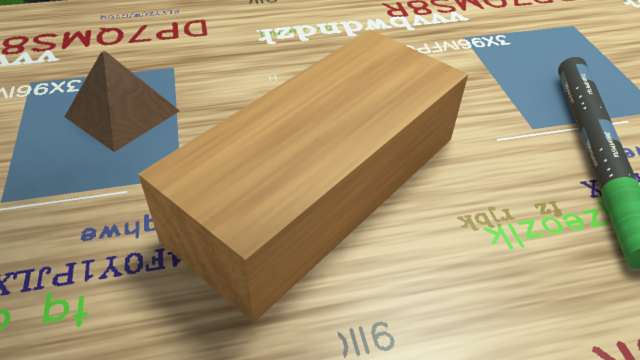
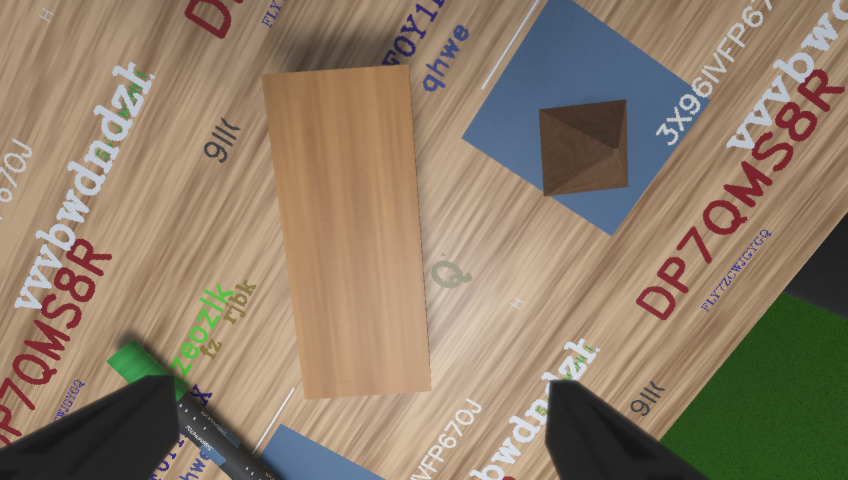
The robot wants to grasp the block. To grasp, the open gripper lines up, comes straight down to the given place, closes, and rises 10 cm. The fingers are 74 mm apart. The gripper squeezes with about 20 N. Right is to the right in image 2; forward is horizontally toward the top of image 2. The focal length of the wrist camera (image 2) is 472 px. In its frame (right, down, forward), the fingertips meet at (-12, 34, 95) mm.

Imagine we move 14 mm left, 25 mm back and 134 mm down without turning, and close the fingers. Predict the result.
It's held firmly, and lifts cleanly.

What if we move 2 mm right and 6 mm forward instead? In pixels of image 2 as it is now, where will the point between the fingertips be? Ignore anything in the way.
(372, 383)

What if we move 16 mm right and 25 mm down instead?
(435, 352)
